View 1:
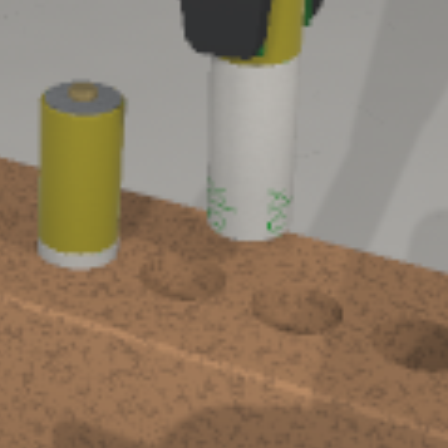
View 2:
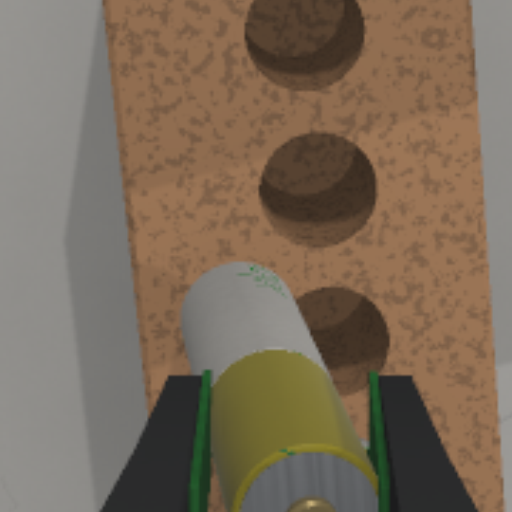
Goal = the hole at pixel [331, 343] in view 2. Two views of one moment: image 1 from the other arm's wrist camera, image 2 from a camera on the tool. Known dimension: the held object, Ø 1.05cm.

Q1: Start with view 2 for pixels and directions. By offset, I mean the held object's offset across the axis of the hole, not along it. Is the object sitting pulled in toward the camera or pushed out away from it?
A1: Pulled in toward the camera, 5.7 mm.
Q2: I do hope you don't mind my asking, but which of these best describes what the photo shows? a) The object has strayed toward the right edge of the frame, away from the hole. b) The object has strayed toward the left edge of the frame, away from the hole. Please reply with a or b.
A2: b
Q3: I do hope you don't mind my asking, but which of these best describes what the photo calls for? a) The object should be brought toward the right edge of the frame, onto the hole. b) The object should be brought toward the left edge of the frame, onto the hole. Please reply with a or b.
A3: a
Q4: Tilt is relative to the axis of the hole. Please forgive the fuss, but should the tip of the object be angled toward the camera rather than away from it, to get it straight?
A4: No
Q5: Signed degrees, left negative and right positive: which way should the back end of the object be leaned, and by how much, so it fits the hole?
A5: -4°
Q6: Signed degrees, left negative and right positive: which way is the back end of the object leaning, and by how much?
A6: +4°
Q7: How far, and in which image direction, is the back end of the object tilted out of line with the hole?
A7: 4° to the right
